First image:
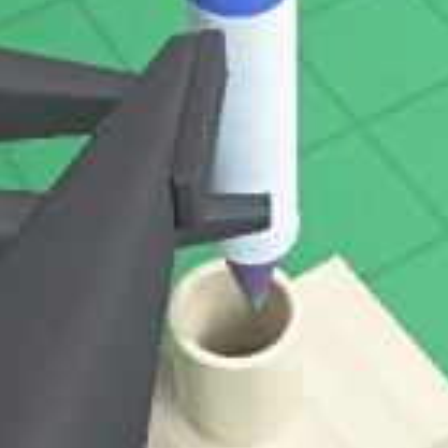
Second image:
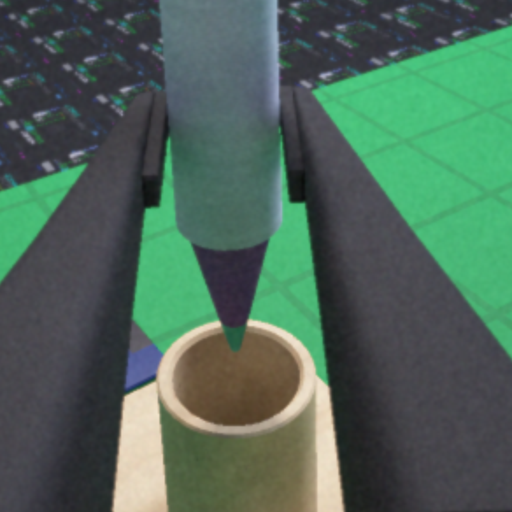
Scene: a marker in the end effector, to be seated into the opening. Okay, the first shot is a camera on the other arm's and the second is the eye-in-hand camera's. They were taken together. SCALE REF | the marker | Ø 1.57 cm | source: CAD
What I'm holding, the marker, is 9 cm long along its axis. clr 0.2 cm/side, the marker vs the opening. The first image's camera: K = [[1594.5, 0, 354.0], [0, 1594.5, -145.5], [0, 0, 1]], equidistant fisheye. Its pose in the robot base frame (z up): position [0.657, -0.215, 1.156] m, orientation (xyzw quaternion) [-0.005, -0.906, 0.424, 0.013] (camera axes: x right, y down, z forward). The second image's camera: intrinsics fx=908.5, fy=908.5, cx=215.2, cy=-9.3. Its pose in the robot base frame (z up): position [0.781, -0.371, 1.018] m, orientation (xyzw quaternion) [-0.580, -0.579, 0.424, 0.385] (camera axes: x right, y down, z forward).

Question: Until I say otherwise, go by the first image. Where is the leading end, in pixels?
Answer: (254, 306)
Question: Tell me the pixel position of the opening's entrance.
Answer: (234, 310)
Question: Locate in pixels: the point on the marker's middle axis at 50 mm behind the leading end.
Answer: (245, 126)
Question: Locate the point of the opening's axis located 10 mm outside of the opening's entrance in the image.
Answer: (232, 278)
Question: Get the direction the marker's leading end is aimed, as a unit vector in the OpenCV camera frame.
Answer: [-0.02, 0.77, 0.64]
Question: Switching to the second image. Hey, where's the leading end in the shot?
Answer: (235, 348)
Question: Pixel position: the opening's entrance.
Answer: (235, 372)
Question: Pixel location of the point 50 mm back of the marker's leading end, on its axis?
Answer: (220, 55)
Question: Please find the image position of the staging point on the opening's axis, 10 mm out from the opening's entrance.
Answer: (233, 318)
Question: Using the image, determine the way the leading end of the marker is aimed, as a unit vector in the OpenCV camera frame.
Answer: [0.05, 0.94, 0.34]
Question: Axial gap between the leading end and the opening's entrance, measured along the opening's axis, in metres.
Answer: 0.0013 m
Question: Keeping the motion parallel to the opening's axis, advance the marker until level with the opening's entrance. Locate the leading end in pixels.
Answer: (235, 355)
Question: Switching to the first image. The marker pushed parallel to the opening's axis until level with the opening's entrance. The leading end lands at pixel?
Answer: (255, 310)
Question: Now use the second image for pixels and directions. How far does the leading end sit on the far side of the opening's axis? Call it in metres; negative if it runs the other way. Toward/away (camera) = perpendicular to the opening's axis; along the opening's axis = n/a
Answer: 0.0036
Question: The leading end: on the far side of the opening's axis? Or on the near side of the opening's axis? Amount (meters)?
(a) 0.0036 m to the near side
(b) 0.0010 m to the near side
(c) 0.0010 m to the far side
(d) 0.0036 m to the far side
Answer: d
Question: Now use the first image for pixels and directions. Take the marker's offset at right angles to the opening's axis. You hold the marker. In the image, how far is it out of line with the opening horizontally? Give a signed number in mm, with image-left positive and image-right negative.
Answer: -3.6 mm
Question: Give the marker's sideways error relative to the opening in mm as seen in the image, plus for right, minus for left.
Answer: +3.6 mm
